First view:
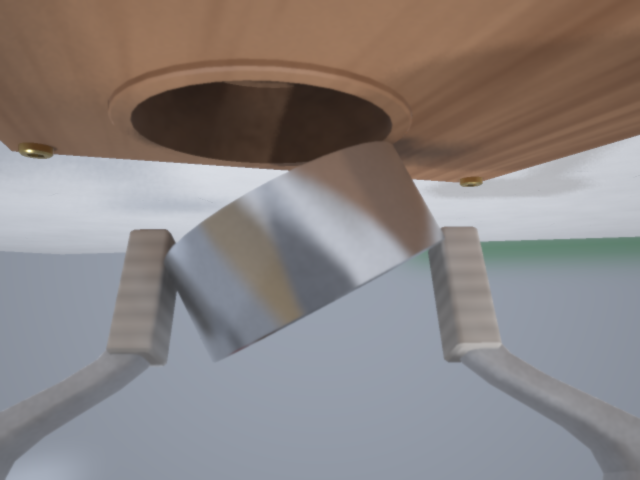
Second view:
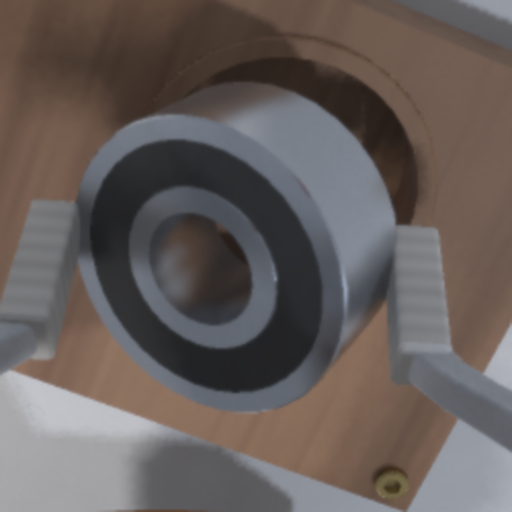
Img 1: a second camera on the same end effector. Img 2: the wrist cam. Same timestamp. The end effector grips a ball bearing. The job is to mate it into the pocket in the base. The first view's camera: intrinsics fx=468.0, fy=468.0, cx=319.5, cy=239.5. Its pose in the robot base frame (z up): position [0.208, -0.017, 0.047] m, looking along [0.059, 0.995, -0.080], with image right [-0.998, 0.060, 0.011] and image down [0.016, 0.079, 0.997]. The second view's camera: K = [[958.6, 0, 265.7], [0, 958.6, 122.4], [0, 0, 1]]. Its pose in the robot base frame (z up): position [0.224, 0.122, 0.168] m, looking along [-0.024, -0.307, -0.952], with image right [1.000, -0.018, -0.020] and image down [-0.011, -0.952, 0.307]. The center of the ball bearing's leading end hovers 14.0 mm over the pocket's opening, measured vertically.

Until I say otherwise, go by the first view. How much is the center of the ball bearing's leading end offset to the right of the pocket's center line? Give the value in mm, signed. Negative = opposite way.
3.1
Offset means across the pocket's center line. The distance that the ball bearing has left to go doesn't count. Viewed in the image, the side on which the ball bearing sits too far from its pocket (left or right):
Right
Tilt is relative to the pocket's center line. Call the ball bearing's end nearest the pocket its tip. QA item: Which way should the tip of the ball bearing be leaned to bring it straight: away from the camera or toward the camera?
The tip should be leaned 5° toward the camera.
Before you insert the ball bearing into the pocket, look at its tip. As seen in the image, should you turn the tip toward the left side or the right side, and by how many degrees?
The right side, 27 degrees
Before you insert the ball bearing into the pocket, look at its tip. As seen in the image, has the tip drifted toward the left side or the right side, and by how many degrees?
The left side, 27 degrees
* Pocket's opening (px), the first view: [265, 132]
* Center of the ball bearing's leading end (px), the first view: [283, 210]
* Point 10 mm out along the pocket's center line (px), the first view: [265, 188]
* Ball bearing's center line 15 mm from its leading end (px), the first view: [323, 286]
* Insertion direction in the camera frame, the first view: [-0.01, -1.00, 0.08]
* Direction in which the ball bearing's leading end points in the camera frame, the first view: [-0.47, -0.88, 0.11]
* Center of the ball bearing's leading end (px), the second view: [261, 221]
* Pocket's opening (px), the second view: [282, 188]
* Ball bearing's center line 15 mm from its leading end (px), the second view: [209, 262]
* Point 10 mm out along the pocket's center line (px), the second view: [282, 212]
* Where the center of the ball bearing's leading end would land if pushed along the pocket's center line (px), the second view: [263, 187]
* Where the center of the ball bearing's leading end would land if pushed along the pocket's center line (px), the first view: [282, 132]
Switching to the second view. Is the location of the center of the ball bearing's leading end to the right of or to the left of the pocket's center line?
Left
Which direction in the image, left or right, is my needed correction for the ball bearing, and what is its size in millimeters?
Right, 3.1 mm
